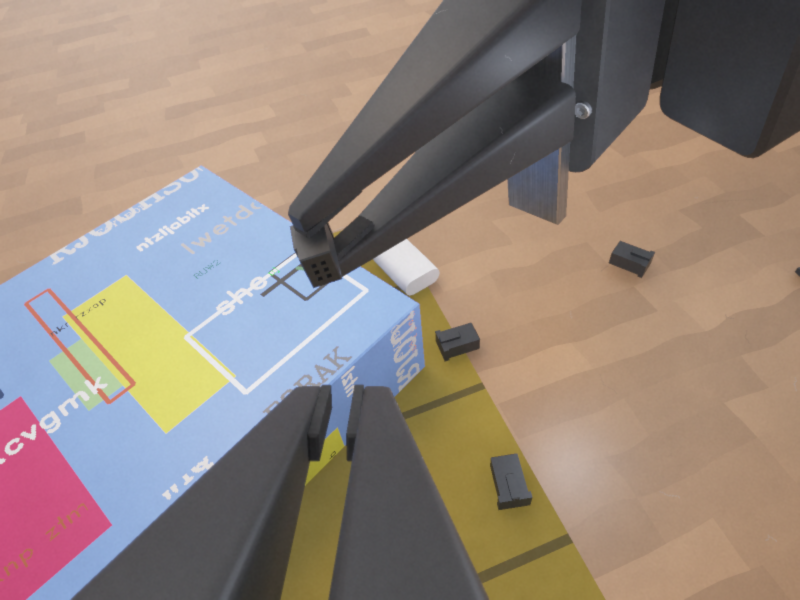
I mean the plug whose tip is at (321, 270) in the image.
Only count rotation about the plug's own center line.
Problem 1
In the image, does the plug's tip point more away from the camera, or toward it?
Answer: Toward
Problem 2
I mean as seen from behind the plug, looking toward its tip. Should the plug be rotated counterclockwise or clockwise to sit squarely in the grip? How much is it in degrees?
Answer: 0°
